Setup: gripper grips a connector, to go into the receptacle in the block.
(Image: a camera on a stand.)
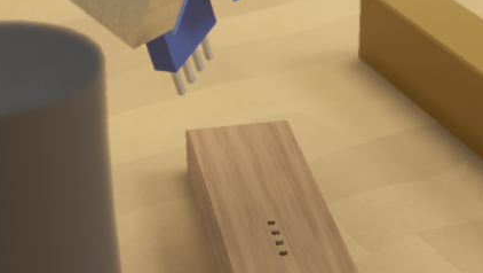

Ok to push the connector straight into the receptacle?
Not yet. Swing the connector's rear end 13° right and 9° away from the camera, pivoting on its tip. Twist it 39° counterclockwise, as seen from its rear end. Move the connector 13.9 mm right and 10.1 mm toward the camera. Then guide it straight in.
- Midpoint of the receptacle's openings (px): (277, 237)
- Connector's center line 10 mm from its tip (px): (180, 29)
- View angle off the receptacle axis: 57°
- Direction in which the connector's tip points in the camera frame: [0.18, 0.74, 0.65]

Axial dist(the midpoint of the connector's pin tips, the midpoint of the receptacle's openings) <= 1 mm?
No
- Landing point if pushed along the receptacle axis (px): (201, 210)
